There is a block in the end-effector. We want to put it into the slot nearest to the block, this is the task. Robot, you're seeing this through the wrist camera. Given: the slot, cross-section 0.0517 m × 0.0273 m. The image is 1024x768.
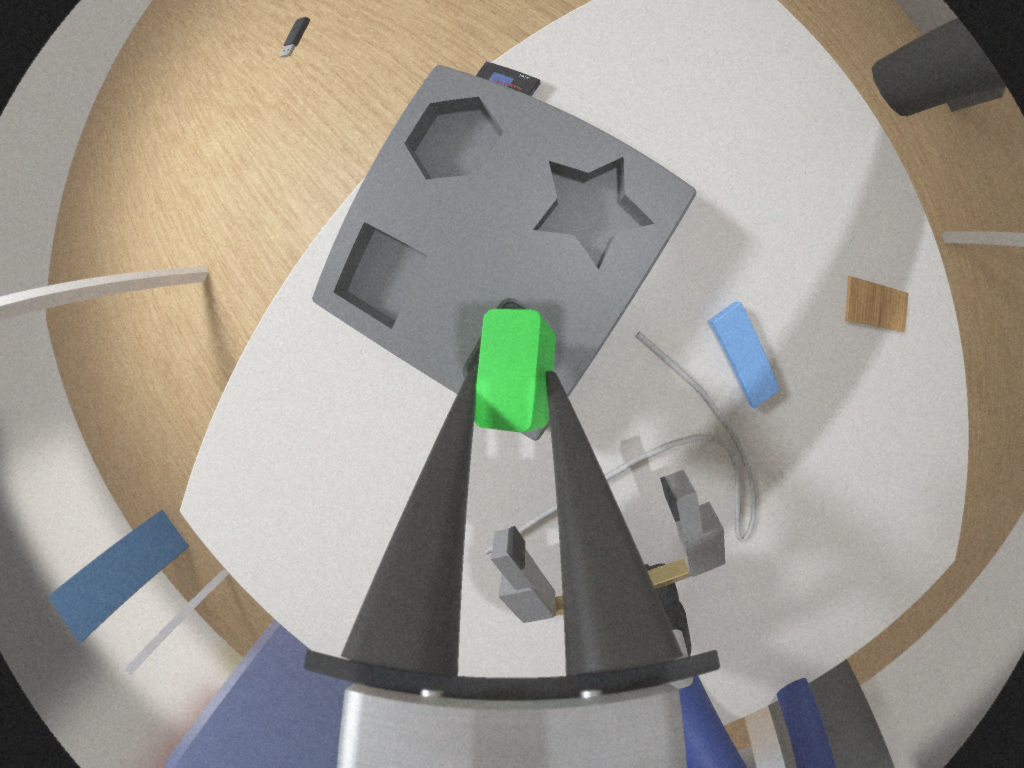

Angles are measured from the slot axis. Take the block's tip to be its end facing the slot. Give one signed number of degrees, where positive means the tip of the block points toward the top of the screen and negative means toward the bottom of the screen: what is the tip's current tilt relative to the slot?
-19
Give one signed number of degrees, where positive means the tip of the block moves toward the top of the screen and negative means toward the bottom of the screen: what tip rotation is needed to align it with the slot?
19
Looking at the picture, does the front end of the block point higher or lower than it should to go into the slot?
lower
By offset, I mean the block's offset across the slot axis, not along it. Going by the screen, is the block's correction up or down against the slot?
The correction is up on the screen.
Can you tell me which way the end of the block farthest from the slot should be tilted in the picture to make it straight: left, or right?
Right
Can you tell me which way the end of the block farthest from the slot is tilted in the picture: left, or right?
Left
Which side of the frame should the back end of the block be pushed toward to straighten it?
Right
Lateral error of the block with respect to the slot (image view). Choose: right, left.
Right
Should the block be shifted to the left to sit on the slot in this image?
Yes
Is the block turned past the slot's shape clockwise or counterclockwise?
counterclockwise
